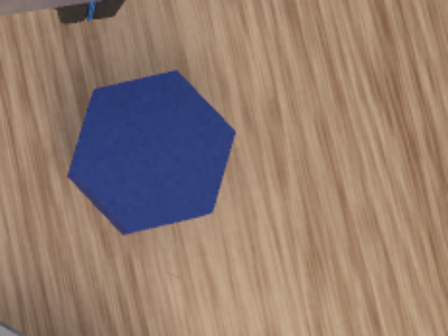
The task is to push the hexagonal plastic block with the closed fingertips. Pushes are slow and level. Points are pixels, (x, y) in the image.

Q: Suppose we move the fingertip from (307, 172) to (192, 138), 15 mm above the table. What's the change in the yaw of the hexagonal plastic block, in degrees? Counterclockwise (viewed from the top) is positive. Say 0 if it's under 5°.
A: 18
